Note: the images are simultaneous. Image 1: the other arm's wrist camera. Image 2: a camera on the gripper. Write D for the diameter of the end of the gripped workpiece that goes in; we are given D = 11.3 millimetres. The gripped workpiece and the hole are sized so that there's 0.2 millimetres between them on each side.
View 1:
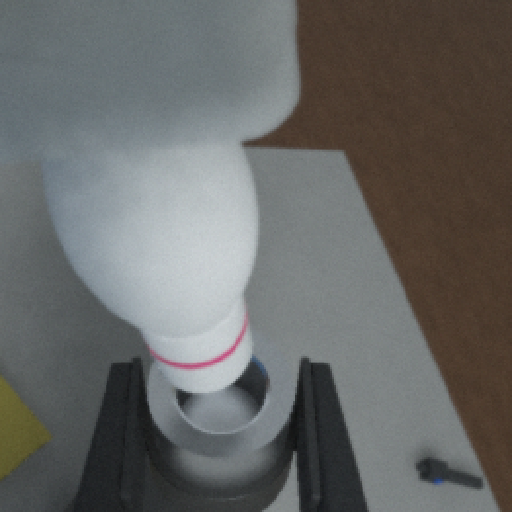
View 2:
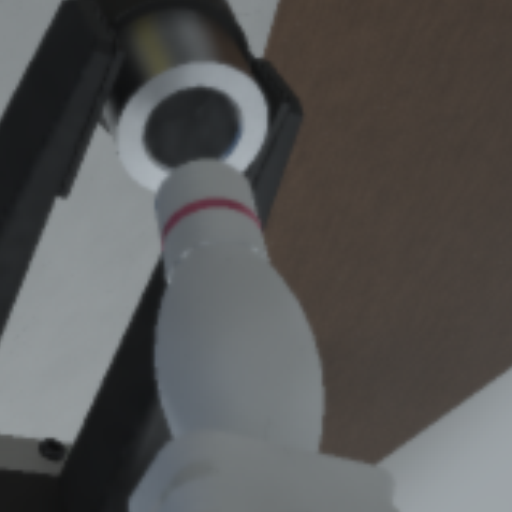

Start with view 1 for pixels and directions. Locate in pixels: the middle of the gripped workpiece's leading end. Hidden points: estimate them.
(203, 348)
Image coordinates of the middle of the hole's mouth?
(220, 387)
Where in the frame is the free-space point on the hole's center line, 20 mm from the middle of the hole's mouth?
(220, 308)
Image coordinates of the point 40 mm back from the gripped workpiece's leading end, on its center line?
(125, 116)
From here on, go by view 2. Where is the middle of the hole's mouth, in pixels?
(193, 132)
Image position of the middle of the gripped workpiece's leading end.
(203, 198)
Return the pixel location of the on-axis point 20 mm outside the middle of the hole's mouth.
(238, 234)
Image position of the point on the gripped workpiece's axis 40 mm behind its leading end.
(256, 458)
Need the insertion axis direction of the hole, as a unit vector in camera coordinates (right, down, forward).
[-0.30, -0.74, 0.61]
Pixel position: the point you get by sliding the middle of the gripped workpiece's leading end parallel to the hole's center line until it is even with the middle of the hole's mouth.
(176, 134)
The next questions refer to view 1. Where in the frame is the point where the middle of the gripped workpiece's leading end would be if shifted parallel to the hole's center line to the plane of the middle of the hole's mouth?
(205, 394)
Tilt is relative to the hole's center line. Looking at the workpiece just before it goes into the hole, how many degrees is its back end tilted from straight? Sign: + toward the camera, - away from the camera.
+3°
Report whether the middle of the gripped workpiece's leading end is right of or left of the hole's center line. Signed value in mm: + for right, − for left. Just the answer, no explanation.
-2.0
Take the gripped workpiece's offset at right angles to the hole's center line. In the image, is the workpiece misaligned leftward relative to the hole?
Yes
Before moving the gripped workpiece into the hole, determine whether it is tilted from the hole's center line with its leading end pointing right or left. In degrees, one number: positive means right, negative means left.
7
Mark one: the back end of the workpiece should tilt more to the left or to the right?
right
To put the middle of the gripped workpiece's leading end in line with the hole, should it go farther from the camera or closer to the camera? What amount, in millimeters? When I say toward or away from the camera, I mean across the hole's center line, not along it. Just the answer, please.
farther, 0.9 mm
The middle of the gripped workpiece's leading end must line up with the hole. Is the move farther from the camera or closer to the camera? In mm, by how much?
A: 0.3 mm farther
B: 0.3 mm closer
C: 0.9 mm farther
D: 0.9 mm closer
C
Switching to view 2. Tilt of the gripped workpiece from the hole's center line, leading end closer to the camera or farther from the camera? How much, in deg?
farther, 2°
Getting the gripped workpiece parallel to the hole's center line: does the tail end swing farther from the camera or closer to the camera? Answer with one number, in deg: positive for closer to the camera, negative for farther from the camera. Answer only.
-2
